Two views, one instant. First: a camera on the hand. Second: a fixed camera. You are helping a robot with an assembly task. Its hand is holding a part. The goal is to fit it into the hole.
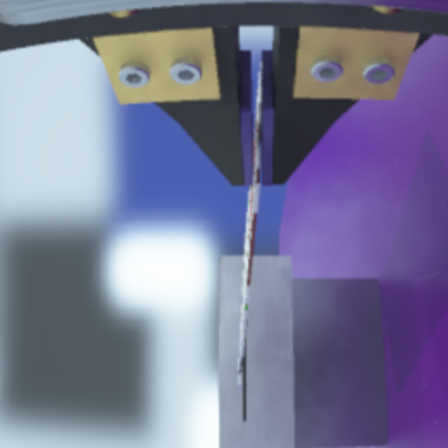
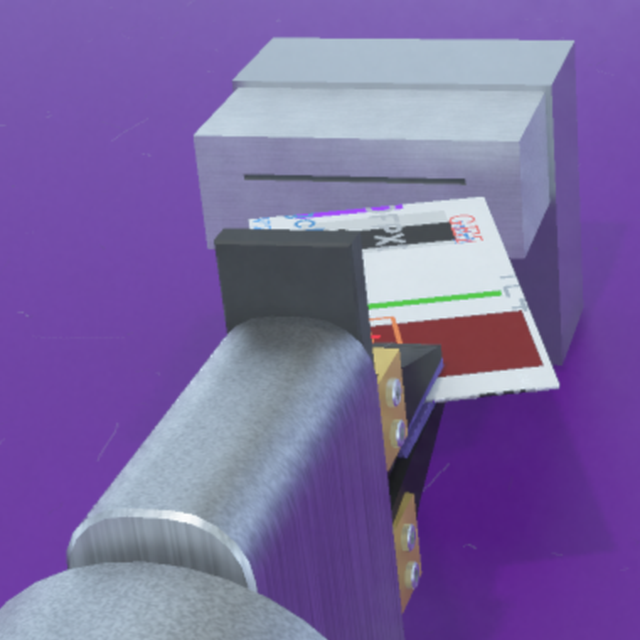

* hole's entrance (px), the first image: (244, 351)
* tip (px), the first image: (242, 320)
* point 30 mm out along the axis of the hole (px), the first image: (241, 337)
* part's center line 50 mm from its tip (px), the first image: (250, 220)
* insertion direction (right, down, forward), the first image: [-0.01, 0.34, 0.94]
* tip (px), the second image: (367, 209)
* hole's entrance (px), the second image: (353, 179)
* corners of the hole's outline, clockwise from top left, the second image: (246, 174), (462, 178), (462, 184), (247, 180)
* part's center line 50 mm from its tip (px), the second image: (396, 313)
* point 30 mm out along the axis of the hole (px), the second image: (320, 227)
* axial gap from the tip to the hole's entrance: 19.4 mm
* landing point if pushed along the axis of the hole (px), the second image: (387, 178)
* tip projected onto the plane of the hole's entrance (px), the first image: (244, 331)
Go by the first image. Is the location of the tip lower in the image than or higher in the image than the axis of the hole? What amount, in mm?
higher, 8.3 mm
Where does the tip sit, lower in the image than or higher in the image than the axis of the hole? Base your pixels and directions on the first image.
higher
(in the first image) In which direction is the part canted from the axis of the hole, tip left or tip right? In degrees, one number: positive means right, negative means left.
-4
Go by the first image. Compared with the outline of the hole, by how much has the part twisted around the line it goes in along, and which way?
Clockwise, 2°.
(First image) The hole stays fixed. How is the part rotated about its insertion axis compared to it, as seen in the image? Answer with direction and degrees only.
clockwise 2 degrees
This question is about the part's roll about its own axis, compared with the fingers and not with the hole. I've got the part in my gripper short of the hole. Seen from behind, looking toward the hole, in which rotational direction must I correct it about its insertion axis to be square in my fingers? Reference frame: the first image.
Counter-clockwise
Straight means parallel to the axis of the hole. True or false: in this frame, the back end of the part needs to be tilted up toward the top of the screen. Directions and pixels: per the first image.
False
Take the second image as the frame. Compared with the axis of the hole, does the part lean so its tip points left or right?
left
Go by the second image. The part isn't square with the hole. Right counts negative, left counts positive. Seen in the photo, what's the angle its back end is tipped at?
-21°
